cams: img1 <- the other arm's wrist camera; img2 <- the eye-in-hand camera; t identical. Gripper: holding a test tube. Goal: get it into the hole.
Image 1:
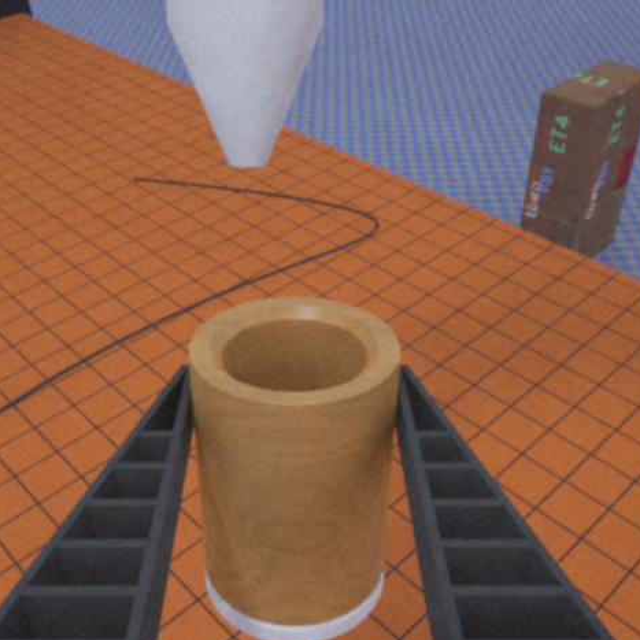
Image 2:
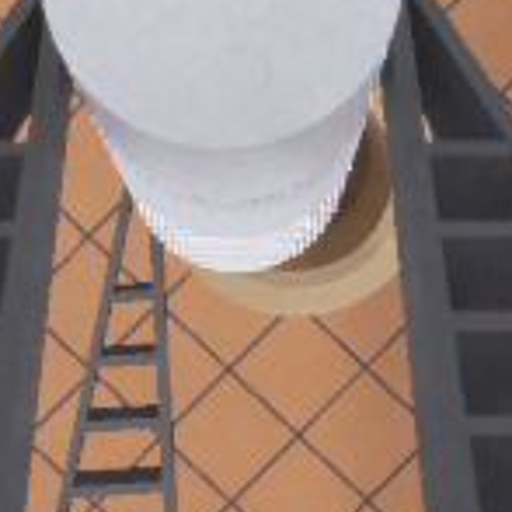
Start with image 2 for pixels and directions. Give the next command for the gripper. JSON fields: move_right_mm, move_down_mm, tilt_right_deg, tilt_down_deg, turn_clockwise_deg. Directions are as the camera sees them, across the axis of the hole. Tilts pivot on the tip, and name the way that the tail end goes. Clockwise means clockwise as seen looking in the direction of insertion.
{"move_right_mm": 7.7, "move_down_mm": 0.3, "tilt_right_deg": 1, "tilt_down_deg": 11, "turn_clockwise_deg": 0}
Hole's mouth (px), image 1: (294, 344)
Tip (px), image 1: (247, 164)
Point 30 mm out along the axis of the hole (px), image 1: (294, 189)
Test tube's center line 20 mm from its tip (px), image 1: (245, 35)
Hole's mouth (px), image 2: (295, 173)
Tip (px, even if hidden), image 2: (239, 186)
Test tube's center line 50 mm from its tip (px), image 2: (234, 121)
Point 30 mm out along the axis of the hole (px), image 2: (302, 186)
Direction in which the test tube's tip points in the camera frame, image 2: [-0.01, 0.27, 0.96]
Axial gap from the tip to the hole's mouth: 33.9 mm
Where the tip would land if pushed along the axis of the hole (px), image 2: (239, 171)
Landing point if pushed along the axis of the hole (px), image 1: (253, 342)
